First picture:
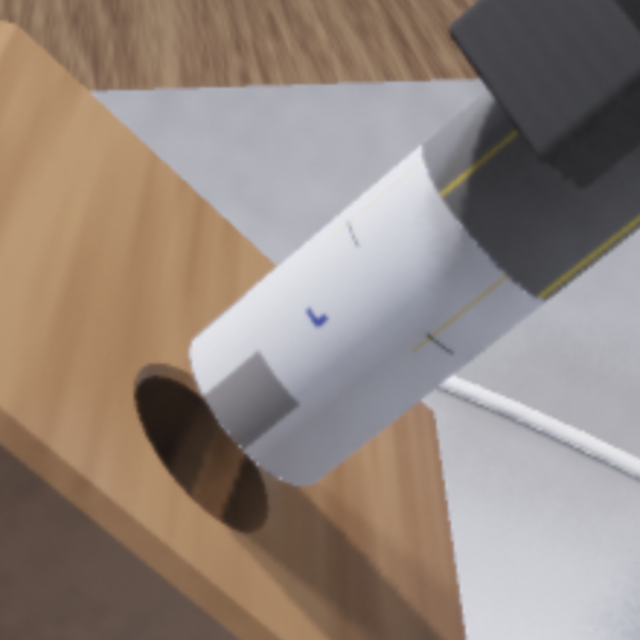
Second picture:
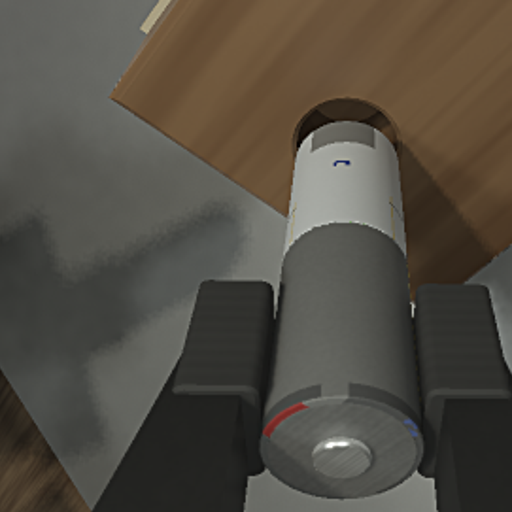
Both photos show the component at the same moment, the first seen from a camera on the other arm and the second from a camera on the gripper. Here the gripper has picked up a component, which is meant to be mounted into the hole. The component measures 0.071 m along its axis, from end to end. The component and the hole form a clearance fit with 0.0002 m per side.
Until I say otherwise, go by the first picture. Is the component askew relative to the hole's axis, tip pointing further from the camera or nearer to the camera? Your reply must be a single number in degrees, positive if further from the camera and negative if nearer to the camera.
0
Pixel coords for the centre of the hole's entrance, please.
[209, 447]
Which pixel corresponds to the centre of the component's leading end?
[255, 409]
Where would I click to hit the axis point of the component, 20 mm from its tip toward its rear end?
[387, 301]
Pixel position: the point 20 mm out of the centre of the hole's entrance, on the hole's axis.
[338, 341]
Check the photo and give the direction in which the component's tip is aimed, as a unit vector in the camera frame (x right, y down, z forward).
[-0.72, 0.62, 0.30]
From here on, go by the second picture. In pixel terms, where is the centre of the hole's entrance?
[347, 148]
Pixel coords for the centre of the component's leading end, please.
[346, 166]
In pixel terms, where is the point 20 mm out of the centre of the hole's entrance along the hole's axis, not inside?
[346, 201]
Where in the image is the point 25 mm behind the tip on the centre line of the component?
[345, 240]
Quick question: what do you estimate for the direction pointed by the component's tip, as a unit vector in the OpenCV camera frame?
[0.00, -0.61, 0.79]
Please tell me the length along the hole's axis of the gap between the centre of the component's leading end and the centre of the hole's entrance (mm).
7.3 mm
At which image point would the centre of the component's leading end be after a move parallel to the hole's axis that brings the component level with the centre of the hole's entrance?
[347, 148]
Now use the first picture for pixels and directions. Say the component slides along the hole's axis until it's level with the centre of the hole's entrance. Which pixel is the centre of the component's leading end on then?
[209, 447]
